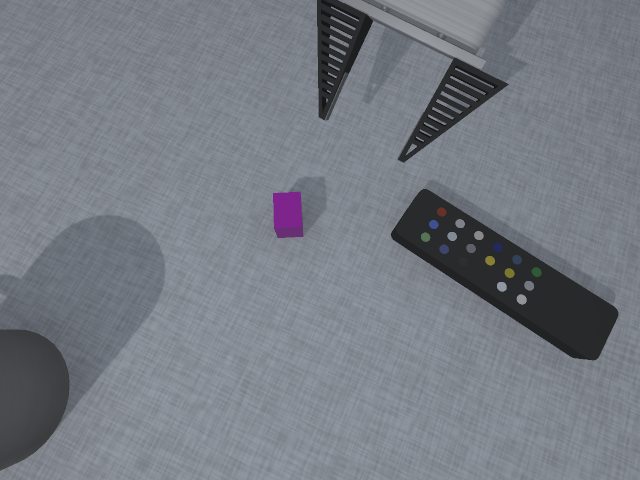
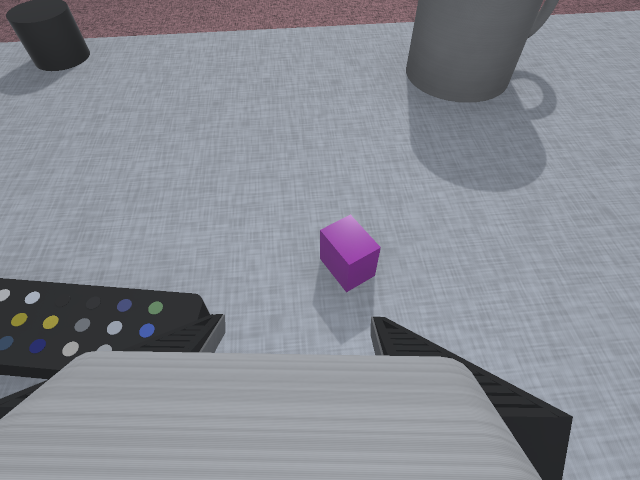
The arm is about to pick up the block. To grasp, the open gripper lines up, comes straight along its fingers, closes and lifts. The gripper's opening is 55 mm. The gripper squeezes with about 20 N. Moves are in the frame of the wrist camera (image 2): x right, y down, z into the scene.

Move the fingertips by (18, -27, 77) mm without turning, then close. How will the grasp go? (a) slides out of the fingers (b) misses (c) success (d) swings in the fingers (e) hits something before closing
c
